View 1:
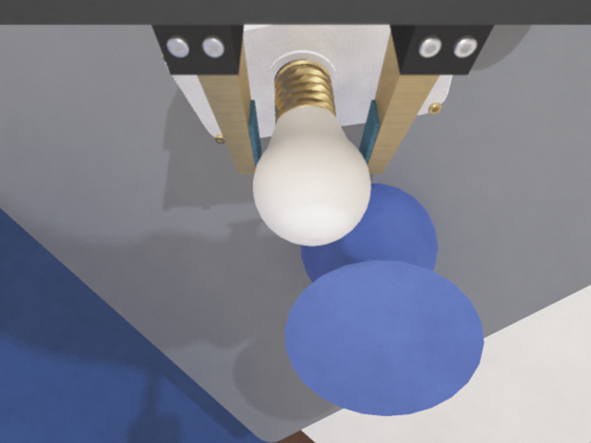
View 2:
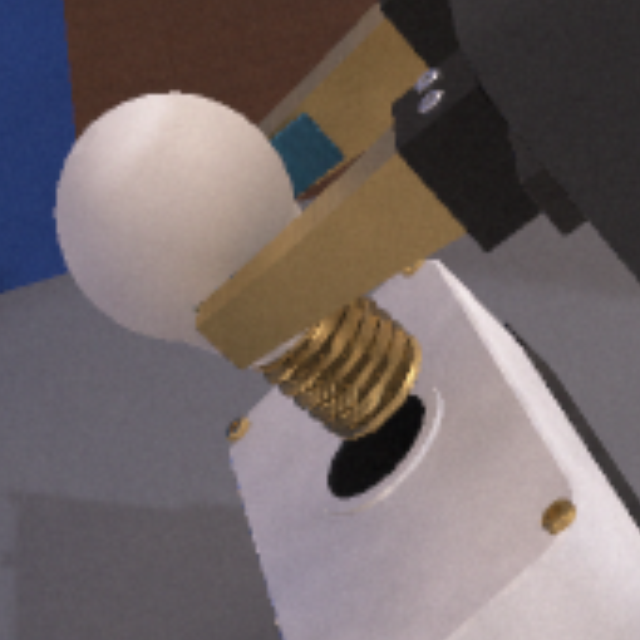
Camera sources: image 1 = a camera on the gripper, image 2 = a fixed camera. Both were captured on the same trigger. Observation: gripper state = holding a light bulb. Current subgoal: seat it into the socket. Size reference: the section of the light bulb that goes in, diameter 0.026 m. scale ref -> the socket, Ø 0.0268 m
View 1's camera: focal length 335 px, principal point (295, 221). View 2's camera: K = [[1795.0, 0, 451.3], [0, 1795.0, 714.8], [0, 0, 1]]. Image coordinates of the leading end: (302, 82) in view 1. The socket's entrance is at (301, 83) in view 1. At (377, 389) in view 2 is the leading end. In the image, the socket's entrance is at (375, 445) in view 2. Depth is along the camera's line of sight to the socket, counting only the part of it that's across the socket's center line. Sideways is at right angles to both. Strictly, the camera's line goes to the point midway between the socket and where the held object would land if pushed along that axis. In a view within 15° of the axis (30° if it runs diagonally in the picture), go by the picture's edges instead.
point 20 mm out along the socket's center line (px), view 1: (302, 114)
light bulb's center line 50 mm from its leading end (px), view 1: (310, 178)
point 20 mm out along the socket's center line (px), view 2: (309, 384)
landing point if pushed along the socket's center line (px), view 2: (409, 420)
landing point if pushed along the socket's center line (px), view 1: (302, 67)

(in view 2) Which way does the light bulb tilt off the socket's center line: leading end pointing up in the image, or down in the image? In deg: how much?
up, 3 degrees

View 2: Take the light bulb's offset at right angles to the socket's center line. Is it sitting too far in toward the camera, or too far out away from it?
Too far in toward the camera

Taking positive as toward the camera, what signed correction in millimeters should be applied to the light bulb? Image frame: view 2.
-4 mm

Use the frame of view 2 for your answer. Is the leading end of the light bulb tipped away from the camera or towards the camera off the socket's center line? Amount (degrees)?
away, 2 degrees

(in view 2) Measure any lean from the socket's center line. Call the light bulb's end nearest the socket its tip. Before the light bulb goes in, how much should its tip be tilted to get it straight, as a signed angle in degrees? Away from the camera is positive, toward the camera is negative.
-2°

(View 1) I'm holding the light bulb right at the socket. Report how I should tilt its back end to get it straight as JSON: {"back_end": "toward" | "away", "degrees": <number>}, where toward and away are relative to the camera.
{"back_end": "toward", "degrees": 2}

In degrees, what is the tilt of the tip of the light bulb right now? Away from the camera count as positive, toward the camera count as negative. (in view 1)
-2°
